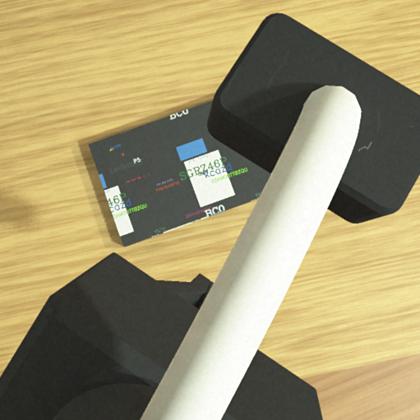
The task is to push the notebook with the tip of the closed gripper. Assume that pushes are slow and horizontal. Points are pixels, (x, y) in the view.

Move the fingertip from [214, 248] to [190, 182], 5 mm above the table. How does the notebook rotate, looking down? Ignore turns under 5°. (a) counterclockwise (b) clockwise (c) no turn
c

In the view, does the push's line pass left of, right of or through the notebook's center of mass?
Through it

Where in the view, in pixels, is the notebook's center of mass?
[185, 167]

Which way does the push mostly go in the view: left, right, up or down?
up
